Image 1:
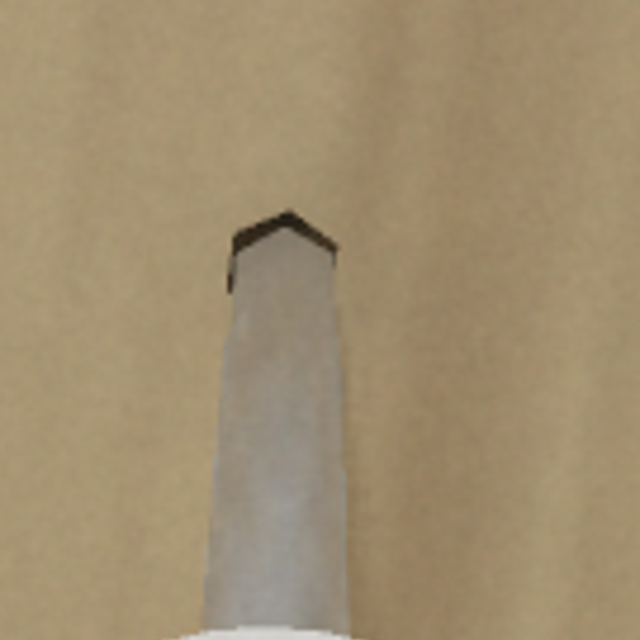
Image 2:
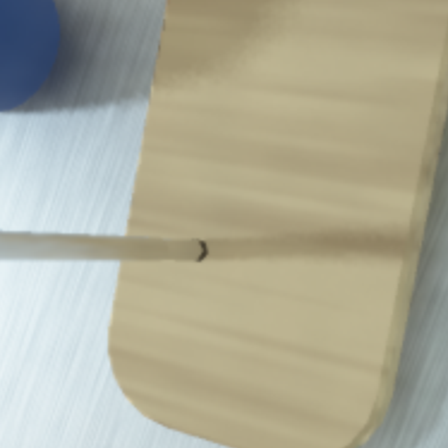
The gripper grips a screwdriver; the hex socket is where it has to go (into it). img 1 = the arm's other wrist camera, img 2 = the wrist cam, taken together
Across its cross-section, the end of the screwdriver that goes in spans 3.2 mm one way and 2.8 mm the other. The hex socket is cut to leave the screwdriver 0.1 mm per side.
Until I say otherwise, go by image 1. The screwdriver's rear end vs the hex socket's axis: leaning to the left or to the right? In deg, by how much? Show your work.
Tip at (284, 280)
30 mm back along its center line: (276, 549)
If it were straight, that would be at (294, 614)
The difference has a component of 17.7 px to the left
At about 43.82 px/mm, that's 17.7 / 43.82 = 0.4 mm
Its rear end leans asin(0.4 / 30) = 1° that way, so its tip points to the right
Final answer: left, 1 deg

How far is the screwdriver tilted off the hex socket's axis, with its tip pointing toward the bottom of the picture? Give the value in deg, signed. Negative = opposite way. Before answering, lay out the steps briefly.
Tip at (284, 280)
30 mm back along its center line: (276, 549)
If it were straight, that would be at (294, 614)
The difference has a component of 63.9 px toward the top of the picture
At about 41.66 px/mm, that's 63.9 / 41.66 = 1.5 mm
Its rear end leans asin(1.5 / 30) = 3° that way, so its tip points toward the bottom of the picture
Final answer: 3

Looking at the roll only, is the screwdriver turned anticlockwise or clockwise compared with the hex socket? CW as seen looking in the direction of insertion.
anticlockwise
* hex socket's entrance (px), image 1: (282, 268)
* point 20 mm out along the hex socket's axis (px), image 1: (288, 471)
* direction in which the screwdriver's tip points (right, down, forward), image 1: [0.01, -0.24, 0.97]
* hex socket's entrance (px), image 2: (196, 250)
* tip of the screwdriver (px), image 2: (192, 249)
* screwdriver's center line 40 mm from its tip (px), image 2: (22, 246)
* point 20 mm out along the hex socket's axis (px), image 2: (130, 247)
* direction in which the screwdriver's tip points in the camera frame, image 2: [0.61, 0.05, 0.79]
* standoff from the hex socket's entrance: 1.3 mm
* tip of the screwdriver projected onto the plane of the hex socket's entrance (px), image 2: (196, 250)
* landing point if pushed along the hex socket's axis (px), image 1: (284, 268)

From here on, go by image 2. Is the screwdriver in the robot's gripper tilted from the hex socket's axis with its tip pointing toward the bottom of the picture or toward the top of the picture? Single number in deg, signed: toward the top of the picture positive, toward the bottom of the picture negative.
1
